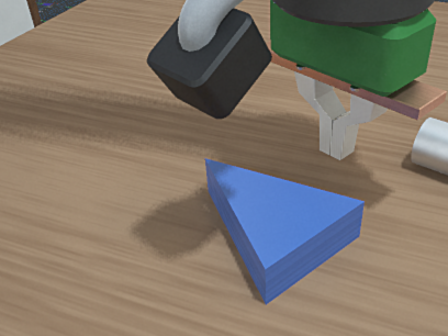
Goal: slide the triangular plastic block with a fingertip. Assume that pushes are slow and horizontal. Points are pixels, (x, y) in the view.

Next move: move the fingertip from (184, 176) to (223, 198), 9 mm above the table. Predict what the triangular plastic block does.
It slides, and turns clockwise by about 15° (seen from above).
